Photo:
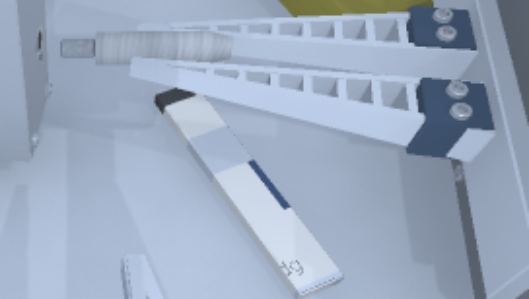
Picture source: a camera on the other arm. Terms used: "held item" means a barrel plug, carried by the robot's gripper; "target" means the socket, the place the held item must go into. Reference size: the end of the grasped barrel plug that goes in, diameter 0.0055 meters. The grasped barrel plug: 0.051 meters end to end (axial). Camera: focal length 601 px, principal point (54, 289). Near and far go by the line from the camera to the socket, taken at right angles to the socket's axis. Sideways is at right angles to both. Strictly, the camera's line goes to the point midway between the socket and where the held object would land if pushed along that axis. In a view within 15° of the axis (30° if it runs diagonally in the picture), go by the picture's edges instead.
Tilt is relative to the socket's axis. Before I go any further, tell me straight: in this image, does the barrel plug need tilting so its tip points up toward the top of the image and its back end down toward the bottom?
Yes
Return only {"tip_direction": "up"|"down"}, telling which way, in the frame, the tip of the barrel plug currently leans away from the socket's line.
{"tip_direction": "down"}
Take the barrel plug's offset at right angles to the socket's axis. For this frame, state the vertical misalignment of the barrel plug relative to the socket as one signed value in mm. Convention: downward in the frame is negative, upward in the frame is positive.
-1.5 mm
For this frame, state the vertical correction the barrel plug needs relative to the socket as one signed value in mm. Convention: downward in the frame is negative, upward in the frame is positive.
+1.5 mm
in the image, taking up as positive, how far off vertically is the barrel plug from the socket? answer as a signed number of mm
-1.5 mm
